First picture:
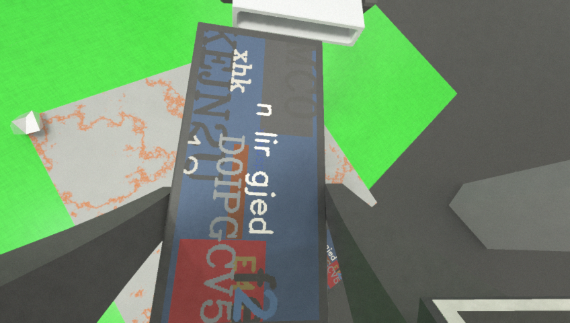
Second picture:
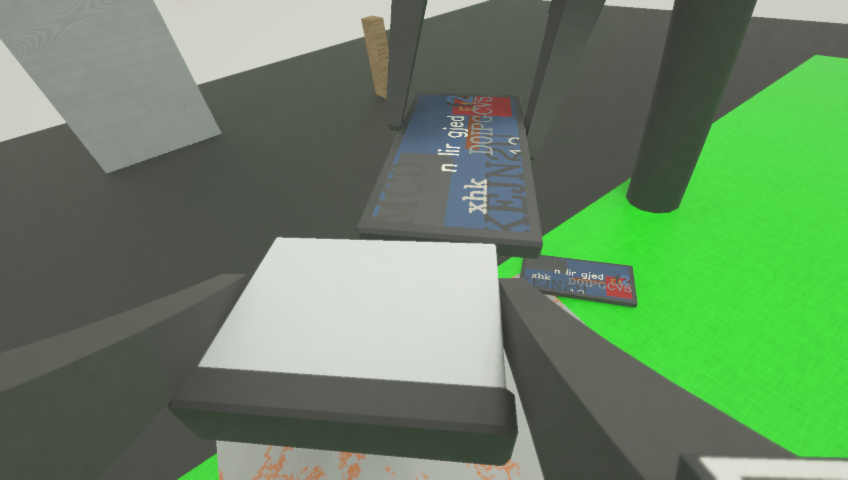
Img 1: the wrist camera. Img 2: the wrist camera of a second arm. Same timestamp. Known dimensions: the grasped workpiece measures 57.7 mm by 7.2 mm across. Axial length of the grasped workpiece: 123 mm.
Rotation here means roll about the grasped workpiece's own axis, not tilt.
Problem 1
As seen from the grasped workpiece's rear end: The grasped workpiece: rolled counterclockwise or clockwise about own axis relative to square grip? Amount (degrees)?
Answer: Clockwise, 12 degrees
